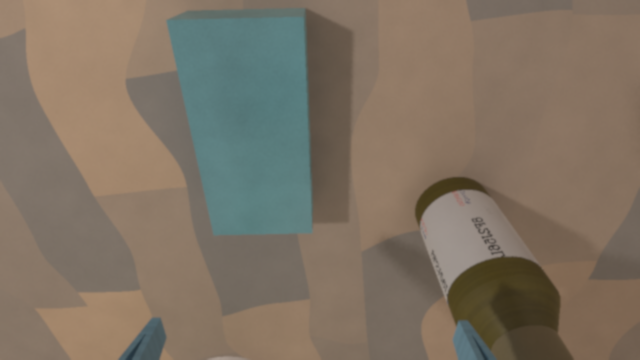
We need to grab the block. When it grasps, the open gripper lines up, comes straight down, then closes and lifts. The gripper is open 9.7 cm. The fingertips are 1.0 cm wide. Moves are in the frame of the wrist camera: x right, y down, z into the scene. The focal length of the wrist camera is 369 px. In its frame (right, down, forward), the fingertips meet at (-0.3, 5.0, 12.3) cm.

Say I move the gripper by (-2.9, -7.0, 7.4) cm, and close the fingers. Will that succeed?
Yes

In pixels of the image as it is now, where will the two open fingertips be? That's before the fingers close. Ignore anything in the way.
(168, 139) and (350, 143)
